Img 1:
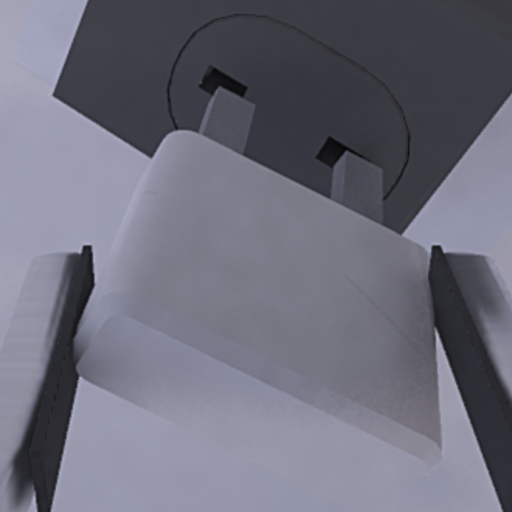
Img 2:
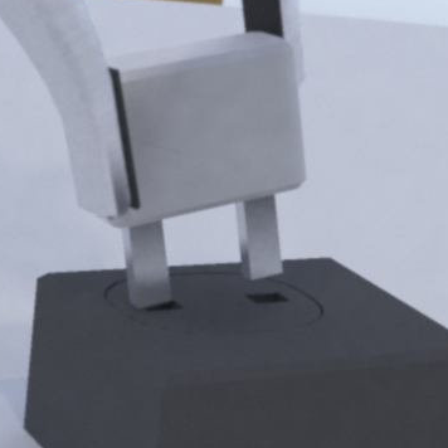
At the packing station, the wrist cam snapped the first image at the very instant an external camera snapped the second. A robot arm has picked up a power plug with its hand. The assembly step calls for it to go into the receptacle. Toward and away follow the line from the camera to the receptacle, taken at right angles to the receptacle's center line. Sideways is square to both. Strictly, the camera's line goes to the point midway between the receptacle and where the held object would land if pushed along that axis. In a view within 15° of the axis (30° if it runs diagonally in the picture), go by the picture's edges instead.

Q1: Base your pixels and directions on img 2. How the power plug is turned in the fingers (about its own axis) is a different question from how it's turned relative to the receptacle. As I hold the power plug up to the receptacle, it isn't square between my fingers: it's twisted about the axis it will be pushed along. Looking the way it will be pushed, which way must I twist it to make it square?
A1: Counterclockwise
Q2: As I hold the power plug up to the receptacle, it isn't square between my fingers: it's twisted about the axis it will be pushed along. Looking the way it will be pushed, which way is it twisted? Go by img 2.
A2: Clockwise
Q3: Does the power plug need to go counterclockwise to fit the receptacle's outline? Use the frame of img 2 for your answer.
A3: Yes
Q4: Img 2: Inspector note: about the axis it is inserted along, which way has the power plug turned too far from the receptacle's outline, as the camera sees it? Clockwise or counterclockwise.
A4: clockwise
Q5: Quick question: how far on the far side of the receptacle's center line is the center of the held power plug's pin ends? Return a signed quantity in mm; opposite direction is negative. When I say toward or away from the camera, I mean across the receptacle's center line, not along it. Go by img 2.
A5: -2.6
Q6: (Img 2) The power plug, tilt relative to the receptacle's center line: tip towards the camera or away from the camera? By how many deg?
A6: Away, 1 degree
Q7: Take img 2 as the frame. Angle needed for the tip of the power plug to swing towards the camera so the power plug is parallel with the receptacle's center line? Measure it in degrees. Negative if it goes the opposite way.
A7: 1
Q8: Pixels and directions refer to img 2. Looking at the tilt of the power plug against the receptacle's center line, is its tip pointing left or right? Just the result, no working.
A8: Right
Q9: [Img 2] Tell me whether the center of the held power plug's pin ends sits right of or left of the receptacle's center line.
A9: Left
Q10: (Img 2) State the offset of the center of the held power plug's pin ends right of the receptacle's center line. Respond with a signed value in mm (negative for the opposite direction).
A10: -1.6
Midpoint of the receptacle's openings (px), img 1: (281, 122)
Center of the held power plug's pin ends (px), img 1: (295, 134)
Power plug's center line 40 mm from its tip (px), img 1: (252, 382)
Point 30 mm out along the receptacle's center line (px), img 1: (215, 244)
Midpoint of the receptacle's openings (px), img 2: (215, 301)
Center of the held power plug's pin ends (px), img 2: (207, 289)
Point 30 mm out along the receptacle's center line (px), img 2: (233, 142)
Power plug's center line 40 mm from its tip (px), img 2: (183, 73)
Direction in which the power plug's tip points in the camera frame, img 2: [0.08, 0.96, 0.25]
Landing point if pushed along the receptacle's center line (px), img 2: (206, 305)
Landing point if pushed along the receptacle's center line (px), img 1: (300, 124)
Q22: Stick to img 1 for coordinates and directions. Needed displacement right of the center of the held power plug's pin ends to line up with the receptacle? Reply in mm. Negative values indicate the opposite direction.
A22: -2.7
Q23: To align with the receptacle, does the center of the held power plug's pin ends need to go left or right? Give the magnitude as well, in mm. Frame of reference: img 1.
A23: Left, 2.7 mm
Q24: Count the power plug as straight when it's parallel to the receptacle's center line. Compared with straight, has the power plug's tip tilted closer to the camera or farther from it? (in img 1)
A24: Closer to the camera.
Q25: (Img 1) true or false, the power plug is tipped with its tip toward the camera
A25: true
